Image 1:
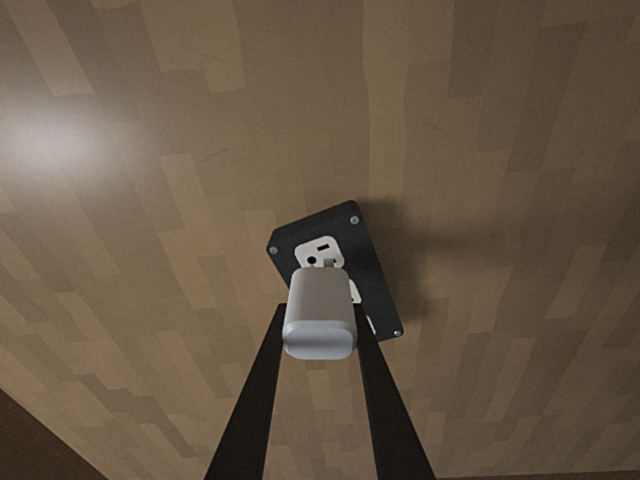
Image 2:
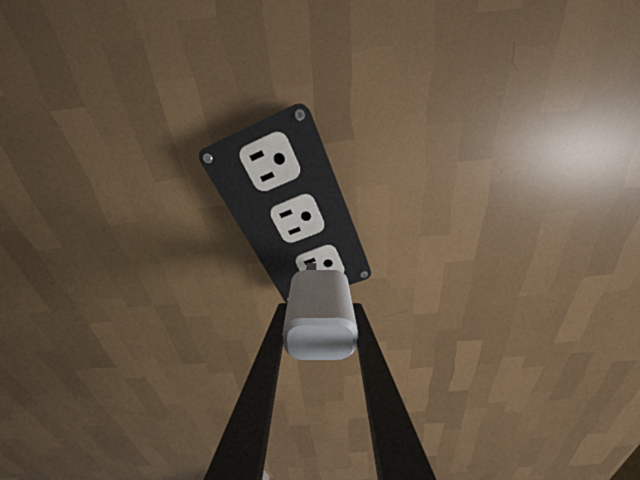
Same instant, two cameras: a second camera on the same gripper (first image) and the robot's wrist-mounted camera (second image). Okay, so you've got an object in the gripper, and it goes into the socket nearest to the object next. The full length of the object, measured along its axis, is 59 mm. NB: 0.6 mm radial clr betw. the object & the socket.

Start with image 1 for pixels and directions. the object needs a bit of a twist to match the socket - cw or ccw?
ccw
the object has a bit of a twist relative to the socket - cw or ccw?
cw
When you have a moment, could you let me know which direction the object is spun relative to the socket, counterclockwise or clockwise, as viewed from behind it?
Clockwise
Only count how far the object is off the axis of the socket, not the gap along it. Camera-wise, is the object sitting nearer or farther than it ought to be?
farther
